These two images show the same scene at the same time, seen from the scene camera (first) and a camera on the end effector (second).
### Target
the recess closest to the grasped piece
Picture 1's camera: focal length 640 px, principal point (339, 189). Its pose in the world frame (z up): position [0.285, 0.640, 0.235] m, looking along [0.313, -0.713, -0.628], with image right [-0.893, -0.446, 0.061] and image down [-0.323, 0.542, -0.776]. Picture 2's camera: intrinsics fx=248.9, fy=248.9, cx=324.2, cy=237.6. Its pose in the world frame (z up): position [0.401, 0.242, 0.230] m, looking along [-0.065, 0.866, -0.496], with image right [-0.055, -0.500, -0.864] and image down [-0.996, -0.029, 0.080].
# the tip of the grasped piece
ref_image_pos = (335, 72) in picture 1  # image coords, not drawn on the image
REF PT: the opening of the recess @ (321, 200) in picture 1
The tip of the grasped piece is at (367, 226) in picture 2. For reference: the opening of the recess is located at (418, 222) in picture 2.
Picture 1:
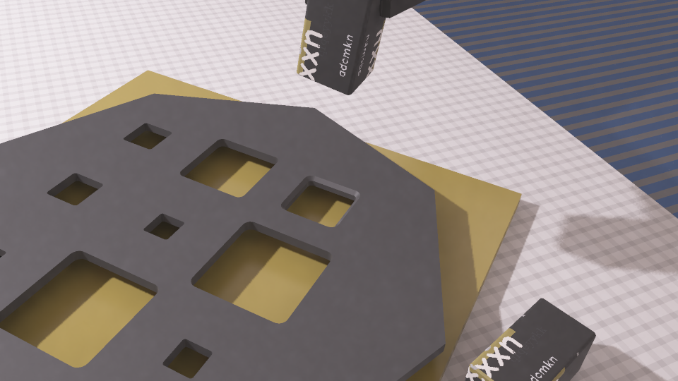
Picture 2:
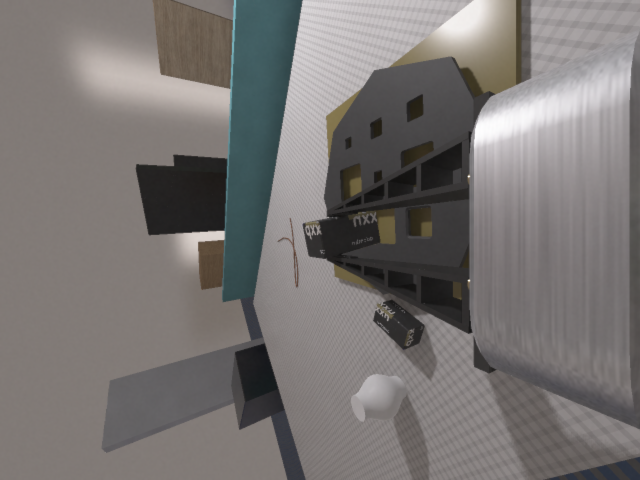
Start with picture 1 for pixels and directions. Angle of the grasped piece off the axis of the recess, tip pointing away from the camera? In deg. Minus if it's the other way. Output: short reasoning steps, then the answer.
If it were straight, the grasped piece would be seen about 61° from end-on
It's seen about 58° from end-on
Its tail end leans 61 - 58 = 3° closer to the camera, so its tip points farther from the camera
So: 3
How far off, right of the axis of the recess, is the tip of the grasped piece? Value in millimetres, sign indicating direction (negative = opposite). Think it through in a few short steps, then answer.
Tip at (335, 72), recess at (321, 200)
Gap along the axis ≈ 70.8 mm
Pushed straight in, it lands at (327, 193)
Its miss has a component of 6.0 px right
Scale that way ≈ 1.93 px/mm
Offset = 6.0 / 1.93 = 3.1 mm
So: 3.1
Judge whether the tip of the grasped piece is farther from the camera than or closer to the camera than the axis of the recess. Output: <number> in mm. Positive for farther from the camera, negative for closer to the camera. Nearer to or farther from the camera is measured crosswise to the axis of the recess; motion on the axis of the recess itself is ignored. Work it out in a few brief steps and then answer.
Picture 1: tip at (335, 72), recess at (321, 200)
Picture 2: tip at (367, 226), recess at (418, 222)
Let g be the gap along the axis, d the offset away from picture 1's camera, and s the offset to the right in picture 1
s ≈ 3.1 mm
In picture 1 it looks 58.1 mm out along the axis: 0.77 g + 0.64 d = 58.1
In picture 2 it looks 39.9 mm out along the axis: 0.64 g - 0.71 d - 0.31 s = 39.9
Solving: g = 70.5 mm, d = 6.0 mm
So: 6.0
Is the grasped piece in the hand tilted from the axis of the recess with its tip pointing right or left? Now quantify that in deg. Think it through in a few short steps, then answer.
Tip at (335, 72)
30 mm back along its center line: (347, 12)
If it were straight, that would be at (339, 9)
The difference has a component of 8.4 px right
At about 2.37 px/mm, that's 8.4 / 2.37 = 3.5 mm
Its tail end leans asin(3.5 / 30) = 7° that way, so its tip points left
So: left, 7°
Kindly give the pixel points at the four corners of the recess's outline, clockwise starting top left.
(310, 176), (357, 194), (333, 225), (283, 206)
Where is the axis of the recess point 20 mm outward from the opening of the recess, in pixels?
(322, 169)
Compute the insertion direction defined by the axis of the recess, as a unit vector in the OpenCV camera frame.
[-0.06, 0.78, 0.63]
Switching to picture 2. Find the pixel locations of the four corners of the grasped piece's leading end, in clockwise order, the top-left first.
(356, 213), (375, 210), (380, 241), (361, 241)
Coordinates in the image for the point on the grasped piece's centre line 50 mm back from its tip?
(316, 239)
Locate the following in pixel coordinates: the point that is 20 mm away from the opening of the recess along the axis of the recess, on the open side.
(404, 223)
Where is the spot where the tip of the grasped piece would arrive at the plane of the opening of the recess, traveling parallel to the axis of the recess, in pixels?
(423, 222)
